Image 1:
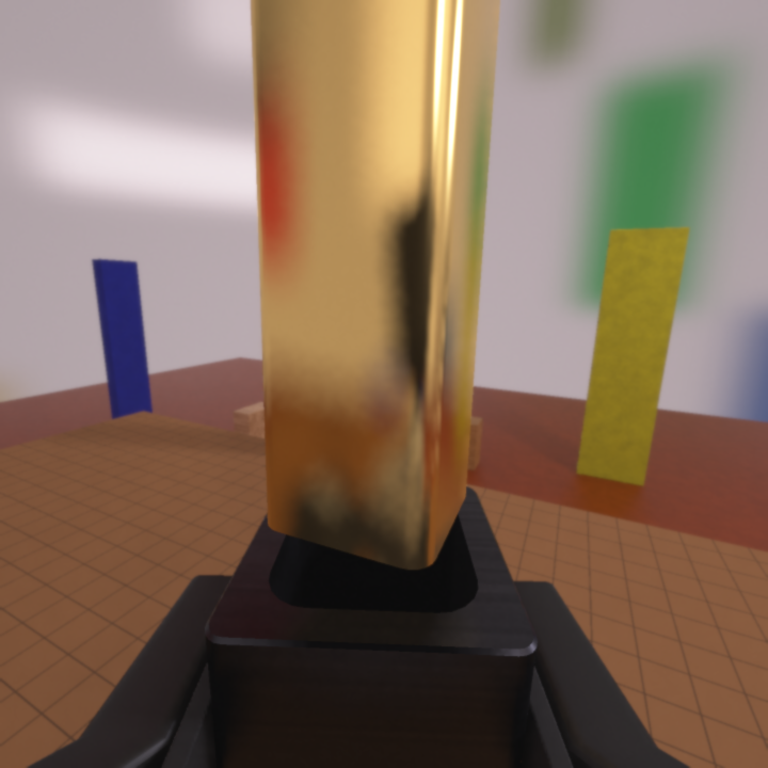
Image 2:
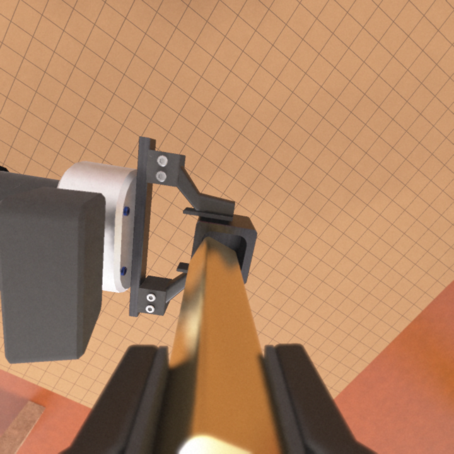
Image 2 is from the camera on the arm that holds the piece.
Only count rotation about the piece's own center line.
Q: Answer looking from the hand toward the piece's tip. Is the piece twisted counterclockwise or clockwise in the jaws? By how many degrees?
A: 31 degrees clockwise
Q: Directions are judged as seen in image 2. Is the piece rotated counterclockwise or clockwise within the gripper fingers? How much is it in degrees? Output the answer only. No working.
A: 31 degrees clockwise
